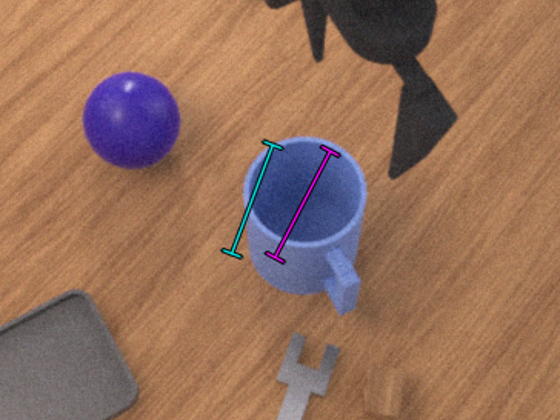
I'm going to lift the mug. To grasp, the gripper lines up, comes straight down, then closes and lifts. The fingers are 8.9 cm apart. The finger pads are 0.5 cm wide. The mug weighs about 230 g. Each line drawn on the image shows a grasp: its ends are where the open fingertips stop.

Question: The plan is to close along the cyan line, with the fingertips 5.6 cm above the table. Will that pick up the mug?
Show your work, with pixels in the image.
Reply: Open fingertips: (231, 253) and (272, 145)
Way in: clear.
The fingers overlap it by 3.6 cm from their tips.
They meet a corner or a slope.
That's too steep for friction to hold.
Answer: No
